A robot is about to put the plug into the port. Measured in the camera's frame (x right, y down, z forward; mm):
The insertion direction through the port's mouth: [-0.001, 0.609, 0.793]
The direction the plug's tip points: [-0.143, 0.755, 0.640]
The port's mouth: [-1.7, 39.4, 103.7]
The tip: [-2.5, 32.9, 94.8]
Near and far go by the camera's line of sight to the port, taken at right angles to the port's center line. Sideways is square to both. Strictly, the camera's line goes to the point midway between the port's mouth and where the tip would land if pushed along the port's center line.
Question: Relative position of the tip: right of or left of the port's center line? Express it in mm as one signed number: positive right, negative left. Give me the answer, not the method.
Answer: -0.8
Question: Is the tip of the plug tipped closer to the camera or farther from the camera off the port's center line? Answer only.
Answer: closer
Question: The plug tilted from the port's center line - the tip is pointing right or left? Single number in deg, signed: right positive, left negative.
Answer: -9.0
